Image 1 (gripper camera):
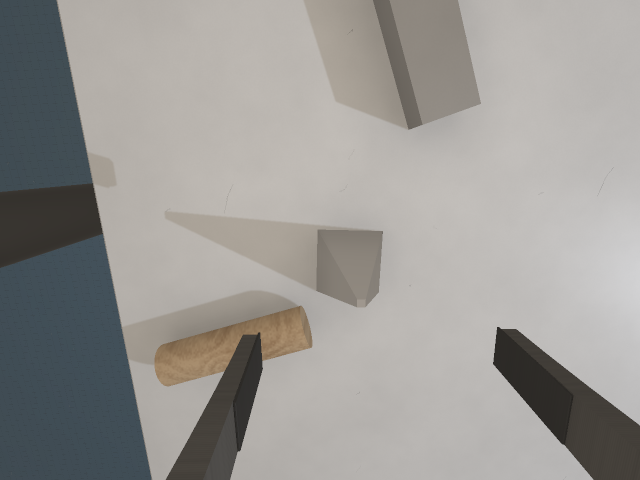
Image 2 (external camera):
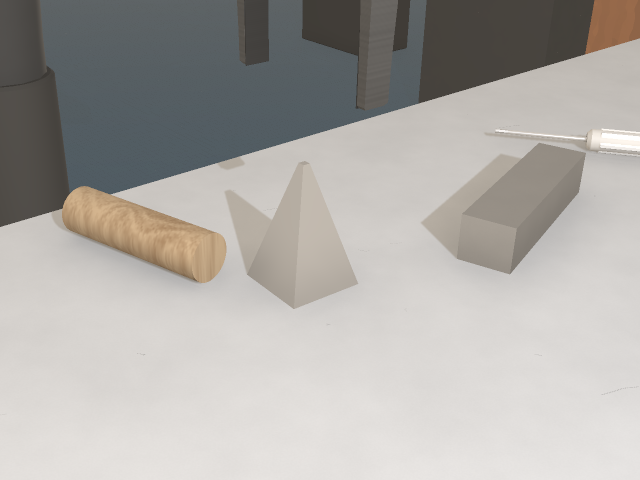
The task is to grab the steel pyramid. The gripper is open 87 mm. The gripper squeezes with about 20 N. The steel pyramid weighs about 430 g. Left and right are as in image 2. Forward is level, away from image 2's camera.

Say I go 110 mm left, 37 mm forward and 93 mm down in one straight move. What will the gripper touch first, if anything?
The wooden rod
